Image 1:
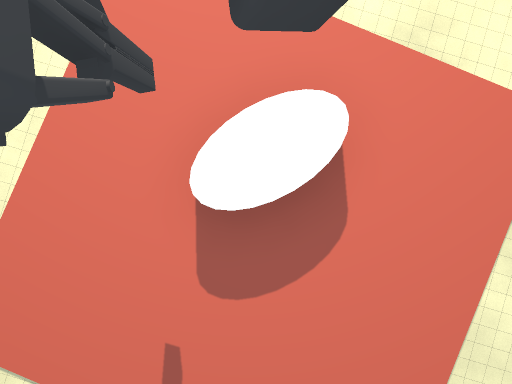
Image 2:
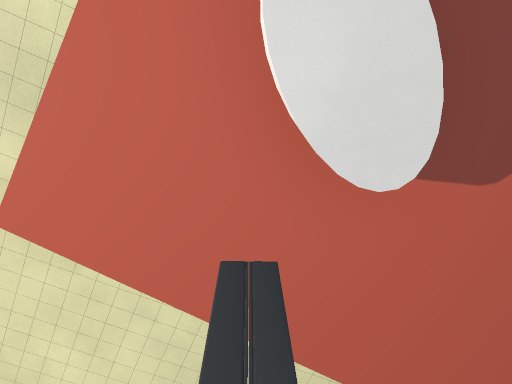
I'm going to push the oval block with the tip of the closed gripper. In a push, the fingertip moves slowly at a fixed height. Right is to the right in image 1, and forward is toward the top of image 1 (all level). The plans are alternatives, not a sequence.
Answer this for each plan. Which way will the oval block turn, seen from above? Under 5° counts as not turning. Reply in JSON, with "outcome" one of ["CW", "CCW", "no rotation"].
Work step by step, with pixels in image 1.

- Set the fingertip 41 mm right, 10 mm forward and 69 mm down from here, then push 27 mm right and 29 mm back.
Center of mass: [268, 152]
Path: [231, 92] to [270, 134]
Looking along the push, its line passes 10 mm left of the center of mass.
Pushing on the left turns it clockwise.
Answer: {"outcome": "CW"}

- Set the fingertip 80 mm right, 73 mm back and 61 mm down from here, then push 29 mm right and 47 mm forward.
Center of mass: [268, 152]
Path: [288, 212] to [331, 141]
Looking along the push, its line passes 32 mm right of the center of mass.
Pushing on the right turns it counterclockwise.
Answer: {"outcome": "CCW"}

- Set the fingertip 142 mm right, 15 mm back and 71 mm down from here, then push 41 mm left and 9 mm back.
Center of mass: [268, 152]
Path: [377, 128] to [318, 141]
The line of the push goes through the center of mass.
That leaves almost no lever to turn it.
Answer: {"outcome": "no rotation"}

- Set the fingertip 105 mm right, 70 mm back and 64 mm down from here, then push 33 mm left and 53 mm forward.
Center of mass: [268, 152]
Path: [325, 208] to [276, 129]
Looking along the push, its line passes 13 mm right of the center of mass.
Pushing on the right turns it counterclockwise.
Answer: {"outcome": "CCW"}

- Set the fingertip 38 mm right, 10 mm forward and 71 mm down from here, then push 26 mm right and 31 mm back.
Center of mass: [268, 152]
Path: [227, 92] to [265, 136]
Looking along the push, its line passes 6 mm left of the center of mass.
Pushing on the left turns it clockwise.
Answer: {"outcome": "CW"}

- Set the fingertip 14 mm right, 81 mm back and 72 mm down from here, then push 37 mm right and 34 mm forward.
Center of mass: [268, 152]
Path: [191, 225] to [245, 175]
The line of the push goes through the center of mass.
That leaves almost no lever to turn it.
Answer: {"outcome": "no rotation"}
